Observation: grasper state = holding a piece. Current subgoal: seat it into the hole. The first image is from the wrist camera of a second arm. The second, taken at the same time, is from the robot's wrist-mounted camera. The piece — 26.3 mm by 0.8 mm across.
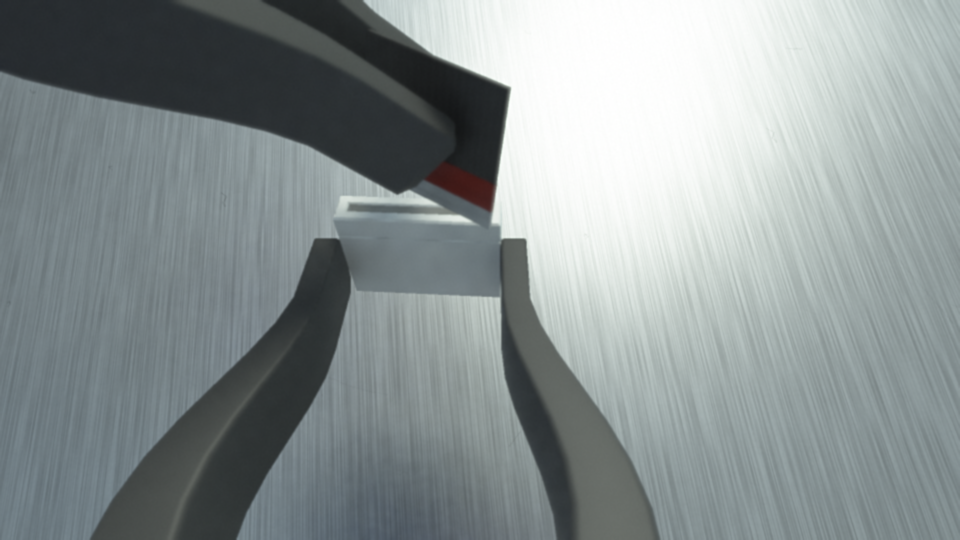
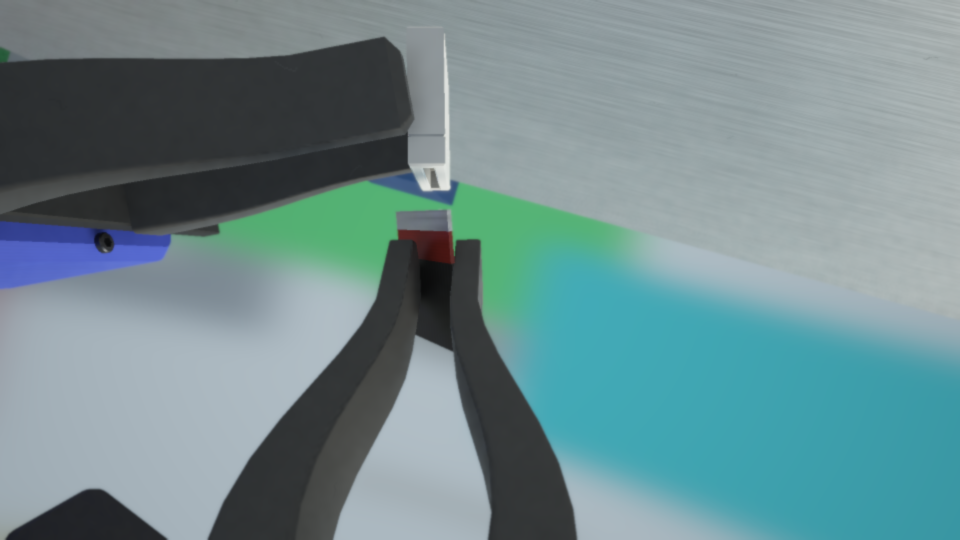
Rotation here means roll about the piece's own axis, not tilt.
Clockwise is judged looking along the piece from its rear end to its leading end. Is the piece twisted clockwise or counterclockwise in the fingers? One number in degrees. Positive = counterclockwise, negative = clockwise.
-32
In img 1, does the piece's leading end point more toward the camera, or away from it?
Away
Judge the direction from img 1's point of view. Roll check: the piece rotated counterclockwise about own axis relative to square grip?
No
